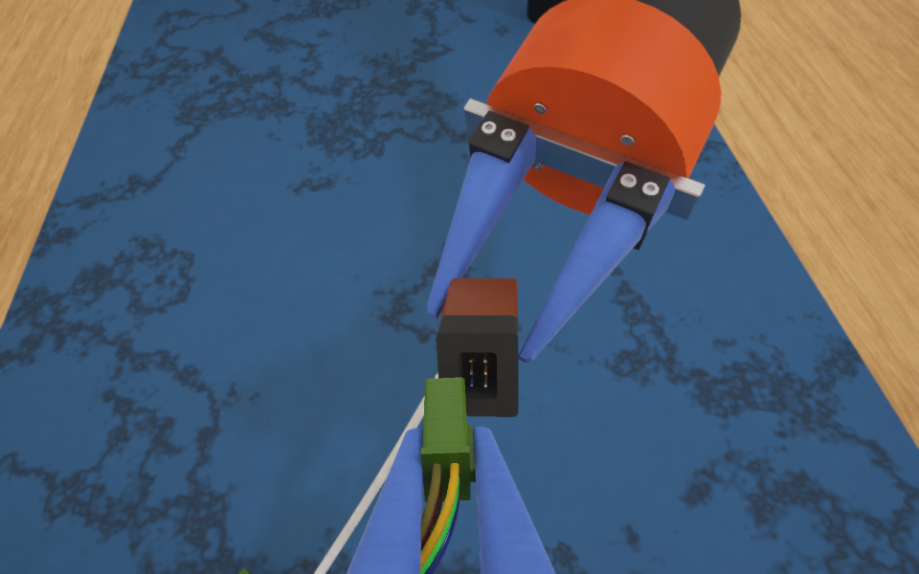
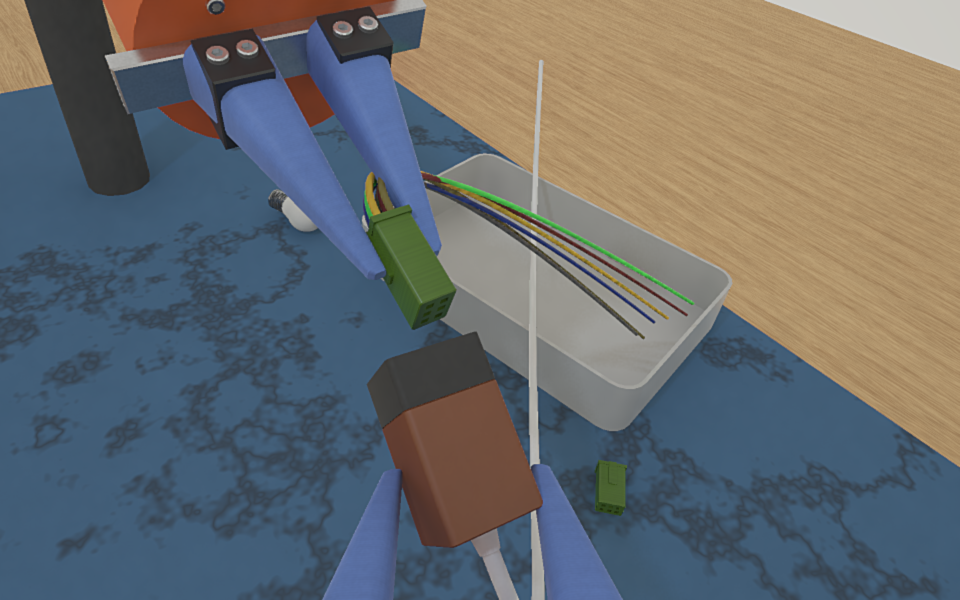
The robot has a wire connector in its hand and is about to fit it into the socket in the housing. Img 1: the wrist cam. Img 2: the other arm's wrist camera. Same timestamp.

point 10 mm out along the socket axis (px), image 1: (476, 394)
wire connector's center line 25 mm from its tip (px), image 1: (446, 469)
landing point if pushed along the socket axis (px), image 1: (449, 377)
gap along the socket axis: 11 mm
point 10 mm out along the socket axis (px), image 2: (405, 322)
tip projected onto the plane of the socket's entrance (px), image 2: (449, 350)
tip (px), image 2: (434, 310)
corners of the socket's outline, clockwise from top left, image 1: (458, 352), (496, 352), (497, 399), (460, 398)
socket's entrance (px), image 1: (478, 376)
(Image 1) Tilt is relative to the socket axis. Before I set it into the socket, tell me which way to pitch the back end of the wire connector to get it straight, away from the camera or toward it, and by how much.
Toward the camera by 9°
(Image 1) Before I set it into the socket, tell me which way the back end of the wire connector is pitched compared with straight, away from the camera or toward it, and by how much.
Away from the camera by 9°
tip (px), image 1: (445, 398)
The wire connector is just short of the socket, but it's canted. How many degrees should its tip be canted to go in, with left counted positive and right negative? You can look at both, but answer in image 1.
-7°
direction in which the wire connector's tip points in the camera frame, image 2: [0.50, 0.81, -0.31]
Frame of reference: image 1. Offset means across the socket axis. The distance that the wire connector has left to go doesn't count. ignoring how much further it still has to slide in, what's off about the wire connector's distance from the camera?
it's too far
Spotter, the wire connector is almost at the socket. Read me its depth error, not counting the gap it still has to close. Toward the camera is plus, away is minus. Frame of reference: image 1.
-2 mm
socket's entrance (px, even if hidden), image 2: (419, 359)
